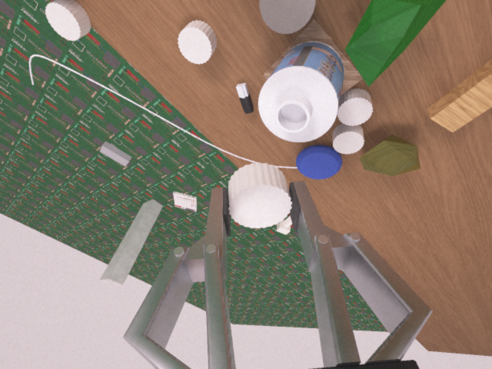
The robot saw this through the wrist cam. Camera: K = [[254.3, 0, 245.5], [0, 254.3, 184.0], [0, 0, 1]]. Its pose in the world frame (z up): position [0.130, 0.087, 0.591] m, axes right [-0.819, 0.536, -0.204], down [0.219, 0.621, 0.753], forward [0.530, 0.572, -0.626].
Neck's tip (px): (292, 117)
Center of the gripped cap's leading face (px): (257, 185)
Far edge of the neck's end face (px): (285, 131)
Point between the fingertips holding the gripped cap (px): (258, 196)
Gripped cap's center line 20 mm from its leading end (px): (260, 208)
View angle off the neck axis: 30°
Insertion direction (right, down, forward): [0.33, -0.65, 0.68]
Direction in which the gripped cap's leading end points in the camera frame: [-0.06, -0.66, 0.74]
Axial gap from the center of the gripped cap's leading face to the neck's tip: 88 mm
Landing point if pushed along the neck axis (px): (287, 121)
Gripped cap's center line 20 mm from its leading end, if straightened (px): (247, 207)
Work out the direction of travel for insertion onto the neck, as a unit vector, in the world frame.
[-0.06, 0.16, -0.99]
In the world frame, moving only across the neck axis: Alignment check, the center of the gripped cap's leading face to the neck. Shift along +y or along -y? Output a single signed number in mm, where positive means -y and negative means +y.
1
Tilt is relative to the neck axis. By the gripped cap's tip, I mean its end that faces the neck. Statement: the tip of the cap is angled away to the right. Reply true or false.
false
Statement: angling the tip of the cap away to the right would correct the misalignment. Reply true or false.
true
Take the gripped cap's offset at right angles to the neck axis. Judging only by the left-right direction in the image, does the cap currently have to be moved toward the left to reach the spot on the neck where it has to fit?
No
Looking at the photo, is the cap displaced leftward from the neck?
Yes
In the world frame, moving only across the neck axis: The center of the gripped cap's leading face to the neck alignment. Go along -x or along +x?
-x
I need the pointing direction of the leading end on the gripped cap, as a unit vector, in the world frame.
[0.30, -0.02, -0.95]
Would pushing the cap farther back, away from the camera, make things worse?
Yes
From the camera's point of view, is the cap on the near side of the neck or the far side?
The far side.
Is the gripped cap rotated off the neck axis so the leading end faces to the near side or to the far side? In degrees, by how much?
Far side, 9°
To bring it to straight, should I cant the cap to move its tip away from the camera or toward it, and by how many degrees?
Tip toward the camera, 9°
